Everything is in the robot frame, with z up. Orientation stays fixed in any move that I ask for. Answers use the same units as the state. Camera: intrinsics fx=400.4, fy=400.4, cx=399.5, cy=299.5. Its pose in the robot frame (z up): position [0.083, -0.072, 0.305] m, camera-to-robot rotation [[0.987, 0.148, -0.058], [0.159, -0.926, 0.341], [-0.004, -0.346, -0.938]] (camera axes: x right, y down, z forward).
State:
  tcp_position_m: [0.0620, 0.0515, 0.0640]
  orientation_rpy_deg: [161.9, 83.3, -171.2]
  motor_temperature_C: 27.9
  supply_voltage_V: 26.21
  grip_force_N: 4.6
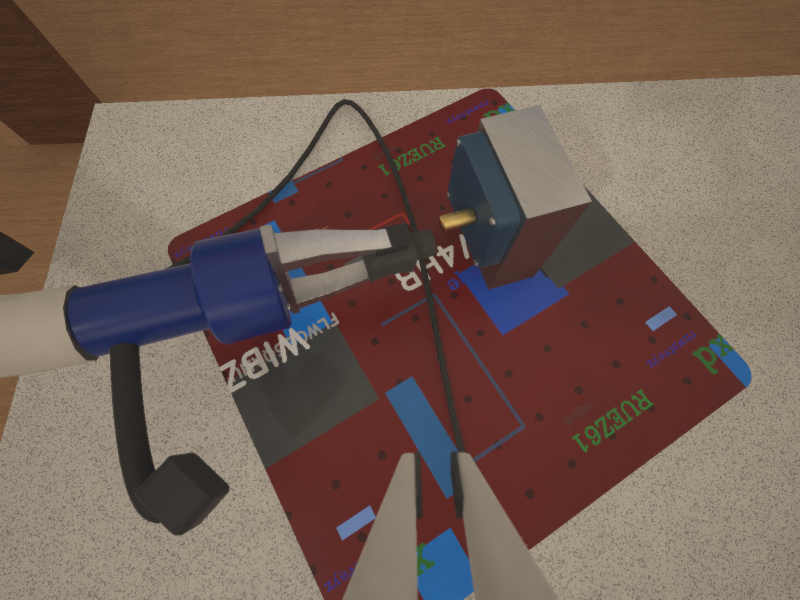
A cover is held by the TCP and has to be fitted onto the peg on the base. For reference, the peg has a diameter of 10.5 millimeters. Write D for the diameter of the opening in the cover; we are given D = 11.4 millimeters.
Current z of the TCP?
0.0640

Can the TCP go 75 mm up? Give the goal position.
[0.0620, 0.0515, 0.1390]
